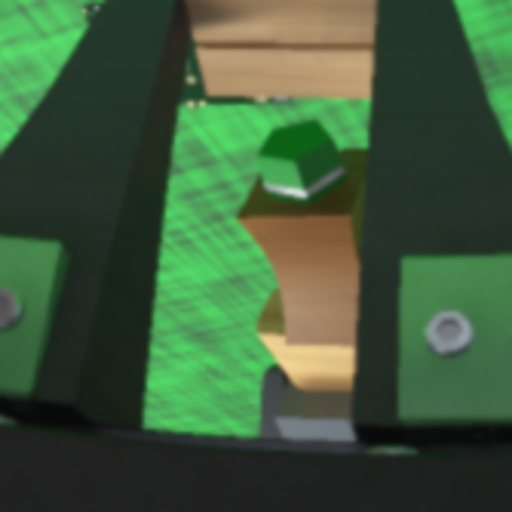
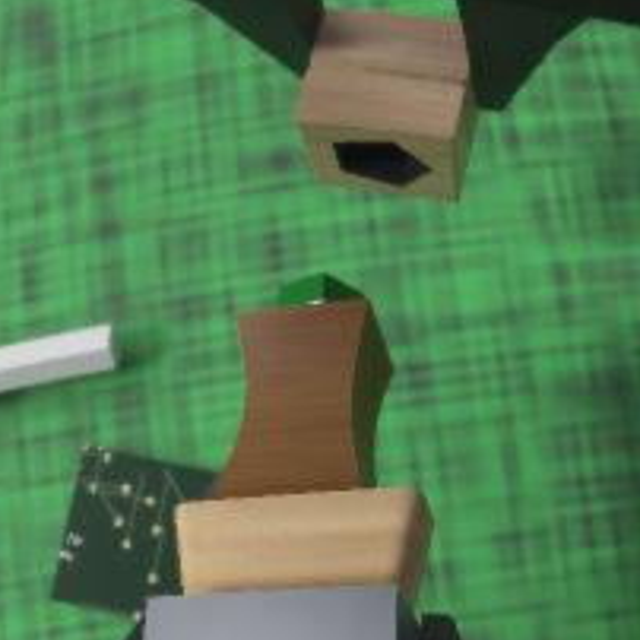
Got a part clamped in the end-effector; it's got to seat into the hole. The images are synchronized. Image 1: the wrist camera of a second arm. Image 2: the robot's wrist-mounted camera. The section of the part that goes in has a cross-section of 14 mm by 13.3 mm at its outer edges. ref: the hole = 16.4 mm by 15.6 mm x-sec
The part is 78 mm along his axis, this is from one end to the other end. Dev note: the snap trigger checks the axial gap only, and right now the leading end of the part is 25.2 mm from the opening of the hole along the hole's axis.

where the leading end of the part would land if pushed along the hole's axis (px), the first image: [276, 33]
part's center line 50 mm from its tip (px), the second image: [300, 584]

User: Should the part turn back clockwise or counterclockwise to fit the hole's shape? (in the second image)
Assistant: clockwise

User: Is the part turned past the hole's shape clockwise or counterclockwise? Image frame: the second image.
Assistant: counterclockwise

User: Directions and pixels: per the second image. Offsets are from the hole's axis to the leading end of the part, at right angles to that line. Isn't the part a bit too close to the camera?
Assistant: No

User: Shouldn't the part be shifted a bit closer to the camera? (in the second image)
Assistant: Yes
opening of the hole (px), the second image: [380, 162]
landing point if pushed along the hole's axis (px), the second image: [355, 162]

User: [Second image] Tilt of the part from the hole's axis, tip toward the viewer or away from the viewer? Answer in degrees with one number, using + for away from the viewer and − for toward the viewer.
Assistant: 19
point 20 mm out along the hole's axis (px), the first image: [316, 125]
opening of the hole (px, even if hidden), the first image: [304, 39]
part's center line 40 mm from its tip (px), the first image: [351, 311]

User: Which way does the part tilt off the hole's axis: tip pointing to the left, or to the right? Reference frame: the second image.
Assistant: left
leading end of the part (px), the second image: [321, 297]

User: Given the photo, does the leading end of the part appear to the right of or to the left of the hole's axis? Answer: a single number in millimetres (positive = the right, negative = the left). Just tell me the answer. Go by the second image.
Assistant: -4.0

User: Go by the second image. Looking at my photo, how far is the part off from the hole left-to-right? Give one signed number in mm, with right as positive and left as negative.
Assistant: -4.0 mm
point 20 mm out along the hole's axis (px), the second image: [353, 269]
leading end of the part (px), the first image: [294, 140]
